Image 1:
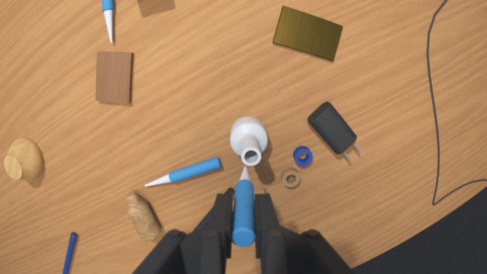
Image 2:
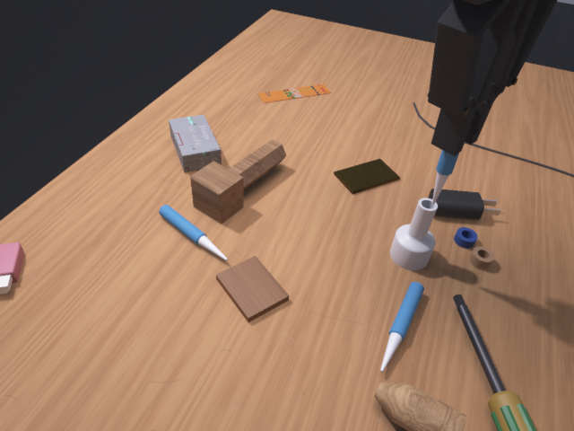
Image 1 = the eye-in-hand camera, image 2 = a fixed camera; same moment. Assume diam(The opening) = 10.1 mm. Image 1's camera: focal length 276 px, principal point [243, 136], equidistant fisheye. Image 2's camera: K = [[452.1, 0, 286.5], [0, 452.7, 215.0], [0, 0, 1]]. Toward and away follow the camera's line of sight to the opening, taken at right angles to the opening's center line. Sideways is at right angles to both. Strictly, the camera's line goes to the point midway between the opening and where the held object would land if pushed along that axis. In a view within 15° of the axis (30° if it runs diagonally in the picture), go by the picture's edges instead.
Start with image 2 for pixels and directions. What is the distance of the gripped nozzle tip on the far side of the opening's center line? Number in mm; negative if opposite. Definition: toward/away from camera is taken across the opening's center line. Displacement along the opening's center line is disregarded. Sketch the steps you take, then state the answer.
Image 2: tip at [433, 203], opening at [427, 204]
Image 1: tip at [245, 167], opening at [251, 156]
Let g be the gap along the axis, d the offset away from image 2's camera, and s the offset to the right in image 2
s ≈ 3.4 mm
In image 2 it looks 1.9 mm out along the axis: 0.79 g + 0.62 d = 1.9
In image 1 it looks -5.1 mm across the axis (right is positive): 0.97 d + 0.25 s = -5.1
Solving: g = 7.2 mm, d = -6.1 mm
Answer: -6.1
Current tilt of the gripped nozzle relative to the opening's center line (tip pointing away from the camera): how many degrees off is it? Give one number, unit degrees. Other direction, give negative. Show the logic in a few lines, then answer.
If it were straight, the gripped nozzle would be seen about 52° from end-on
It's seen about 50° from end-on
Its tail end leans 52 - 50 = 2° closer to the camera, so its tip points farther from the camera
Answer: +2
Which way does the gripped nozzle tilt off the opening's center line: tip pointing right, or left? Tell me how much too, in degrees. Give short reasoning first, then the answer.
Tip at [433, 203]
30 mm back along its center line: [443, 171]
If it were straight, that would be at [445, 171]
The difference has a component of 1.4 px left
At about 1.49 px/mm, that's 1.4 / 1.49 = 0.9 mm
Its tail end leans asin(0.9 / 30) = 2° that way, so its tip points right
Answer: 2° right
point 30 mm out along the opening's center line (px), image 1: [253, 174]
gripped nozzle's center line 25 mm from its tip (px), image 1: [244, 182]
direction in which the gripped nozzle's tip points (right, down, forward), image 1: [0.02, -0.29, 0.96]
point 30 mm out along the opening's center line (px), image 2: [439, 173]
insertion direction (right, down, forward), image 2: [-0.06, 0.73, 0.69]
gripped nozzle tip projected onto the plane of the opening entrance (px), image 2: [430, 210]
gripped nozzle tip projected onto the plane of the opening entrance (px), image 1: [245, 163]
